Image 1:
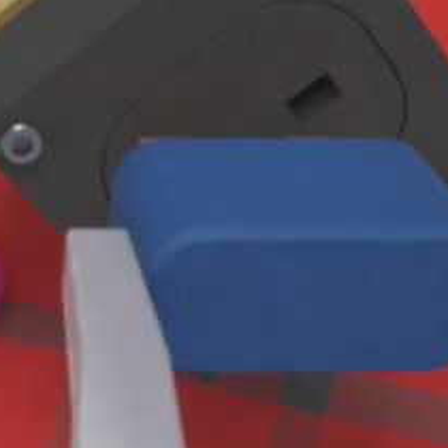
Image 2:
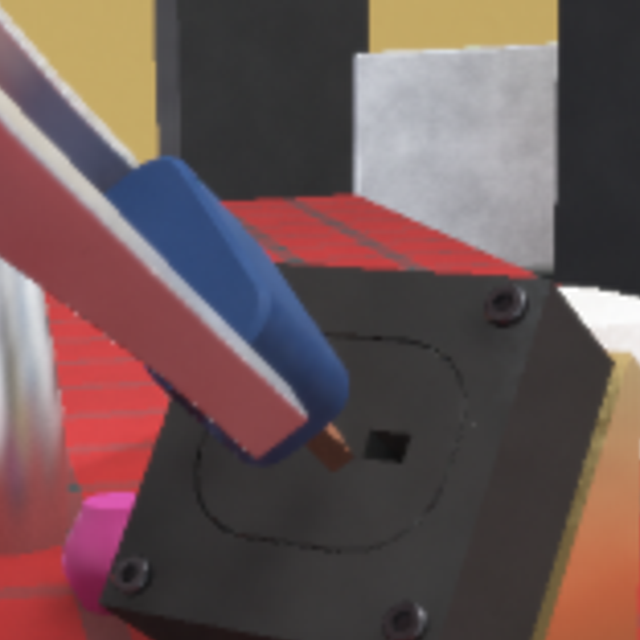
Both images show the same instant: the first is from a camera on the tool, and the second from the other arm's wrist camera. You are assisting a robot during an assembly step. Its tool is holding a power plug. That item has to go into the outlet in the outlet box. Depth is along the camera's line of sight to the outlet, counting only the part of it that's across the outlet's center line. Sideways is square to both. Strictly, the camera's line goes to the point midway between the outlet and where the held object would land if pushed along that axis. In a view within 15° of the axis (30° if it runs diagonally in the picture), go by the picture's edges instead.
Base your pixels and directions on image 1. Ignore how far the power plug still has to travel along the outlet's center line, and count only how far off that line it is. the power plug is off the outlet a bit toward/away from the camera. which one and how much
toward, 3.5 mm

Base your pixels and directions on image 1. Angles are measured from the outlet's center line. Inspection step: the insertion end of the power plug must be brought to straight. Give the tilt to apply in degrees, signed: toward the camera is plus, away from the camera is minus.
2°

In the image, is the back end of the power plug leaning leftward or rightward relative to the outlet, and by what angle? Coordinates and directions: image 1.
Leftward, 2°

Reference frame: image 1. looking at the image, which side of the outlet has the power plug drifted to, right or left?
left

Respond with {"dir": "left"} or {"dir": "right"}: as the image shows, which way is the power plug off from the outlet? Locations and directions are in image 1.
{"dir": "left"}

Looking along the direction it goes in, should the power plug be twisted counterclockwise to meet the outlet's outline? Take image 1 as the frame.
Yes.
